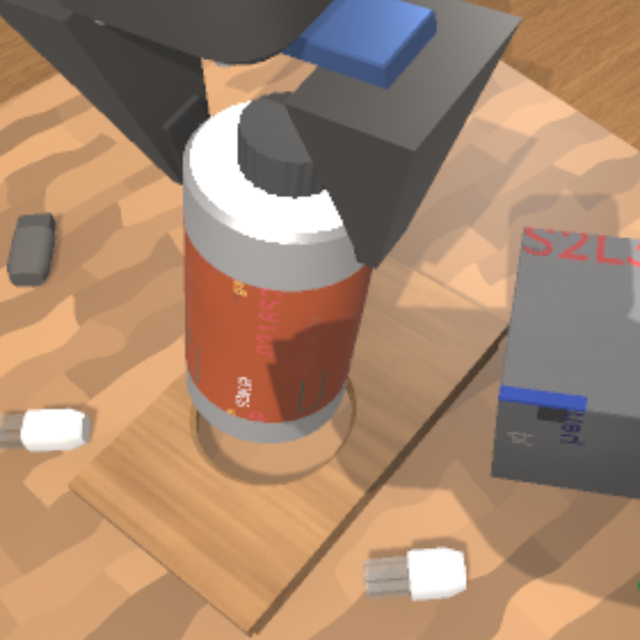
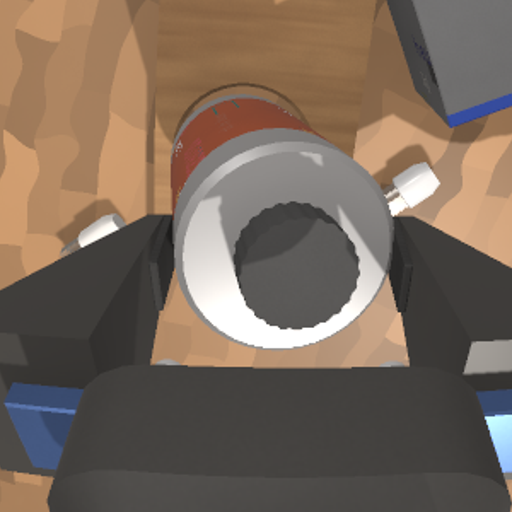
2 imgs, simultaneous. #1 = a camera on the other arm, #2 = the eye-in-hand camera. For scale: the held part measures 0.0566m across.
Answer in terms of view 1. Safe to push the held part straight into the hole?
No. Swing the held part's back end 13° left, pivoting on its leading end. Shift the held part 1.0 mm left and 2.5 mm toward the camera. Then push it straight in.
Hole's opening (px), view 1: (272, 410)
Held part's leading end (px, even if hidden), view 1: (266, 378)
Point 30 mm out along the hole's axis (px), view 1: (259, 365)
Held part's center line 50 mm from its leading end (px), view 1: (276, 287)
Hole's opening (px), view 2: (243, 151)
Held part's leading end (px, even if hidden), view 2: (239, 162)
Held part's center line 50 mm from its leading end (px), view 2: (257, 196)
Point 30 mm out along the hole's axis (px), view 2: (241, 179)
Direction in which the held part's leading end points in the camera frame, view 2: [-0.21, -0.30, 0.93]
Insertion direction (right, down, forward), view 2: [-0.05, -0.45, 0.89]
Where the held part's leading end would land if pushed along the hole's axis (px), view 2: (240, 147)
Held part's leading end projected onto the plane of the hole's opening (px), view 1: (273, 403)
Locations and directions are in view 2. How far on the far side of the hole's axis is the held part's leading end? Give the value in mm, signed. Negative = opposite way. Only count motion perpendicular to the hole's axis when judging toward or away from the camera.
-2.2
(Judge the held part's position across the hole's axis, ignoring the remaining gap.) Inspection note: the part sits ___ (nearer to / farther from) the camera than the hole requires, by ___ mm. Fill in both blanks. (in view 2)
Nearer to, 2.2 mm
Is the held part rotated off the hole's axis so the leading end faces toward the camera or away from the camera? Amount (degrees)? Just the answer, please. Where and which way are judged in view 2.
Away, 10°
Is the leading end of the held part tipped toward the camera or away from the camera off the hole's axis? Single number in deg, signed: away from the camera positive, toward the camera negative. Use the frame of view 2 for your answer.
+10
